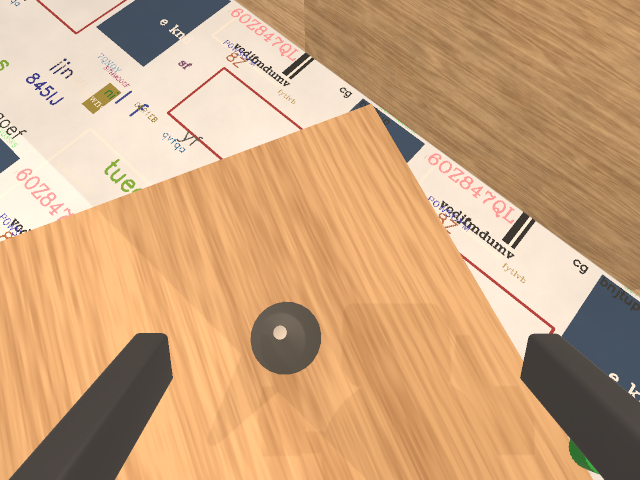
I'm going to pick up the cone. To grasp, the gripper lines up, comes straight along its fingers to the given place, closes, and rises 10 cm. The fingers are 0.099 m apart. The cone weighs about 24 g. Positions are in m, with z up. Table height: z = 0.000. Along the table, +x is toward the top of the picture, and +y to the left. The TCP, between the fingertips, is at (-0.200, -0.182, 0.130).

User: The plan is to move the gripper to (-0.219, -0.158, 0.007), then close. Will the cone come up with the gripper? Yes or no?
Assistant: No
